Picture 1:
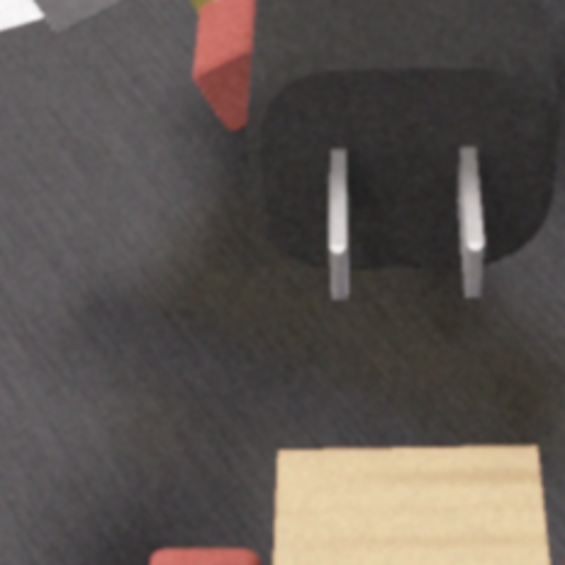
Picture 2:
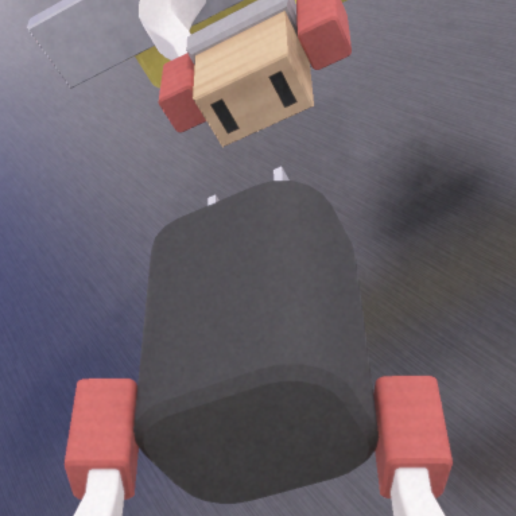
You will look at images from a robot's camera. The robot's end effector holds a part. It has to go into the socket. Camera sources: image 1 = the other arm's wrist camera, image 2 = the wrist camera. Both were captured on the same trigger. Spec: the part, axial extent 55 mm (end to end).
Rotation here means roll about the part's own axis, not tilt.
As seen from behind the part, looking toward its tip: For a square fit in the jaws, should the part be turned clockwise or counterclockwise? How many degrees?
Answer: 26° clockwise
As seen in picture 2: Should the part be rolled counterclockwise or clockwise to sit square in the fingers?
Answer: clockwise
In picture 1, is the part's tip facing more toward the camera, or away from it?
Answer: toward
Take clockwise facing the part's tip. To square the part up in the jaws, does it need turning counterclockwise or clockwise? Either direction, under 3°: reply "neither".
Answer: counterclockwise
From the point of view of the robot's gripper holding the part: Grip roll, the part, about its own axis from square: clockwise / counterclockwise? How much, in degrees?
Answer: 26° counterclockwise
